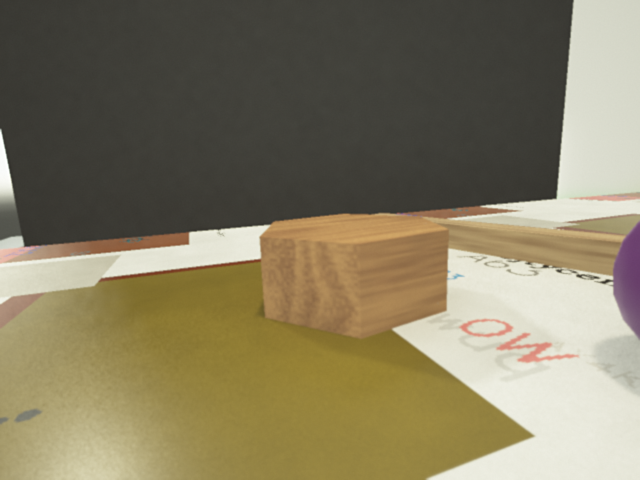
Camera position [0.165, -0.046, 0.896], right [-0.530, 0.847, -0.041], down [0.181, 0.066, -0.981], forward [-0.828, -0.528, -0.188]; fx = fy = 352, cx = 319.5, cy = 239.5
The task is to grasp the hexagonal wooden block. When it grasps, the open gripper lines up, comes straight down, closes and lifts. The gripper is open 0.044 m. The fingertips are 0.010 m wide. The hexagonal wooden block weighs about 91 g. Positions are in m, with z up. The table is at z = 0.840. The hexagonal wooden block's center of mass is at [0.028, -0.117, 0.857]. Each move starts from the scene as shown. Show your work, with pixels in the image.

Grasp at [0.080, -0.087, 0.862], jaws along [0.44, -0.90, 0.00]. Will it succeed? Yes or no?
Open fingertips: [283, 297] and [441, 297]
Their height above the table: 0.022 m
Way in: clear.
Between the pads: nothing. They close 0.013 m to the side of it.
Answer: No

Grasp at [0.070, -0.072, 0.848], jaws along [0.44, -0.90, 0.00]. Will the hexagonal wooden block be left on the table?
Open fingertips: [346, 337] and [503, 339]
Their height above the table: 0.008 m
Way in: clear.
Between the pads: nothing. They close 0.011 m to the side of it.
Answer: Yes.
